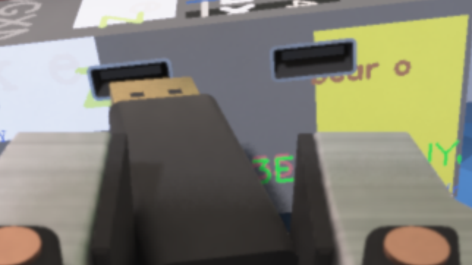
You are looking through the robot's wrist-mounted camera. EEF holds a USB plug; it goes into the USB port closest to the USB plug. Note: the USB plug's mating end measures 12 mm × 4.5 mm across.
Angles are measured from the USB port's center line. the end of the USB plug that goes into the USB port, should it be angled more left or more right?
right
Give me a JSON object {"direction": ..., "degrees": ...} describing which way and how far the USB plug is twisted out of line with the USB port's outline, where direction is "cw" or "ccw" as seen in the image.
{"direction": "cw", "degrees": 6}
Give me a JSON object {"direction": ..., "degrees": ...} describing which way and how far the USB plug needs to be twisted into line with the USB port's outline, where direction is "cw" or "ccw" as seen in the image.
{"direction": "ccw", "degrees": 6}
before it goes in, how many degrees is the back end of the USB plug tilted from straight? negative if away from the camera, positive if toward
+7°
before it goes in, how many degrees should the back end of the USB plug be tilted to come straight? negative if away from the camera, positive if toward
-7°
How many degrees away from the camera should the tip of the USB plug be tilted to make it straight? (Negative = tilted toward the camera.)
-7°
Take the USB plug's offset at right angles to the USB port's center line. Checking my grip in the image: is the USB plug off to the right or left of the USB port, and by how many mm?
Right, 3.4 mm
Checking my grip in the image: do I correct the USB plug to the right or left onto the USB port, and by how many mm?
Left, 3.4 mm
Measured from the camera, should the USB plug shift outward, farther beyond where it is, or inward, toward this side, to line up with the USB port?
Outward
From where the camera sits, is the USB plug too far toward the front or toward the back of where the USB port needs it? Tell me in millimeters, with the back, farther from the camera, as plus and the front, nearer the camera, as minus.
-3.9 mm
